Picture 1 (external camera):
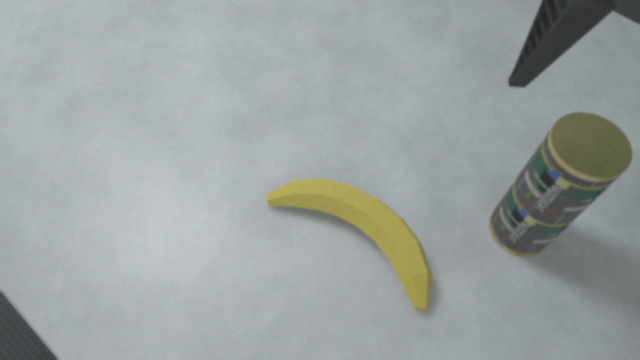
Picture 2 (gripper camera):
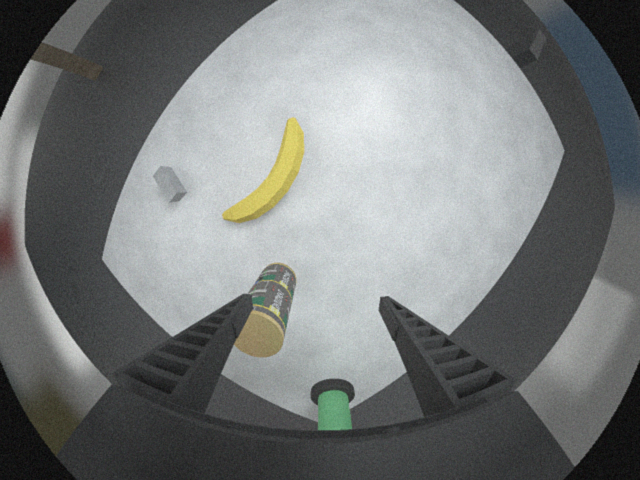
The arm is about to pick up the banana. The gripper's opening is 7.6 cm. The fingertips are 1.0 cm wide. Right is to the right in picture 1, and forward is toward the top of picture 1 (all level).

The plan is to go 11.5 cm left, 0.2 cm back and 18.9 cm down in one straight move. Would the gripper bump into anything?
Yes
